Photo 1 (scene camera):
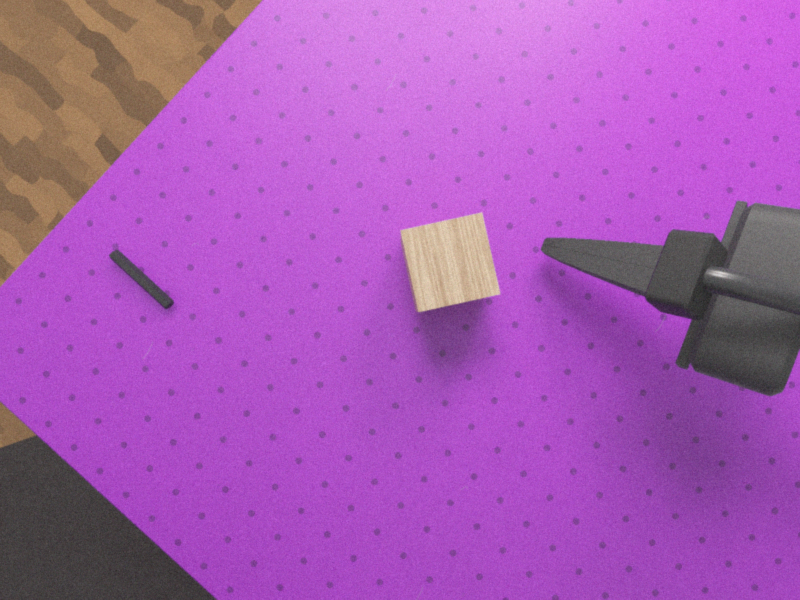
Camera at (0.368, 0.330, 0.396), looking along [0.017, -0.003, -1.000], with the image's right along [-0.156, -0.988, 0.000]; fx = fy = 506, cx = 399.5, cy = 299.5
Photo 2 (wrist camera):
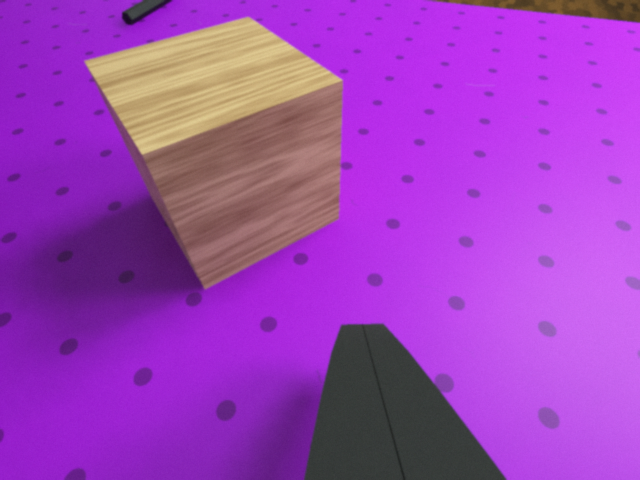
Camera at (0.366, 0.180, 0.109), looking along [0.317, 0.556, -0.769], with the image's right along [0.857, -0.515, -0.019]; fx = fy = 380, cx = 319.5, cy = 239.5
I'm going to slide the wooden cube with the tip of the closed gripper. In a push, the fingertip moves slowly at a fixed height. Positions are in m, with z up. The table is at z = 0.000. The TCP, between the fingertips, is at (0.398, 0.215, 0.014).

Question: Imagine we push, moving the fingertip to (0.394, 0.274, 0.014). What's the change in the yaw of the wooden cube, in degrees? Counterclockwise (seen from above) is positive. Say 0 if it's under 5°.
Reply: 0

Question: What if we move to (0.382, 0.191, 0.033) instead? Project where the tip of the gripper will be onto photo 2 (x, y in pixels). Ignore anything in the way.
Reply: (368, 433)
